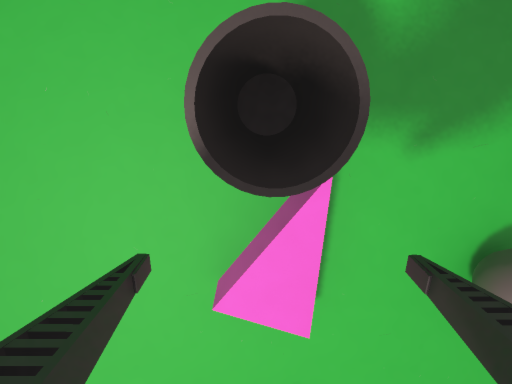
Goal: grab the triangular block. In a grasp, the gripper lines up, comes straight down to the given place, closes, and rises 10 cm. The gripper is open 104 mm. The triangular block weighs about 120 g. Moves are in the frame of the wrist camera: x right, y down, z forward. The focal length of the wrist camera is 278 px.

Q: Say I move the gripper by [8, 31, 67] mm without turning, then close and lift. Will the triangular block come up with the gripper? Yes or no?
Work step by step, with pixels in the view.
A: Open fingertips: [202, 283] and [362, 284]
Their height above the table: 35 mm
Way in: clear.
Between the pads: nothing. They close 3 mm short of it.
Answer: No
